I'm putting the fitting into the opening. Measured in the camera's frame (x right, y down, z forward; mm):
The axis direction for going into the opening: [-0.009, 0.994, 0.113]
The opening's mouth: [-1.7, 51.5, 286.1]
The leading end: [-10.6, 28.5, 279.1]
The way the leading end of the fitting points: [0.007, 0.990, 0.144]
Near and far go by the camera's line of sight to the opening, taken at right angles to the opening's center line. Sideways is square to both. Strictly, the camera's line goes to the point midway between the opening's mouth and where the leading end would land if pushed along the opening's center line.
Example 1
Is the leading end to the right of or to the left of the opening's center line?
left

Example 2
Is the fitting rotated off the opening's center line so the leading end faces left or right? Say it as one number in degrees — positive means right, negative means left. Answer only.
1

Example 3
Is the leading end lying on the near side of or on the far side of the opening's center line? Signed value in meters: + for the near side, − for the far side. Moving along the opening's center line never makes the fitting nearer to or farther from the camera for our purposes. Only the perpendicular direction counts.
0.0041

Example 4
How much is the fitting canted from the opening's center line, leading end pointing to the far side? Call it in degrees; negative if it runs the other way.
2
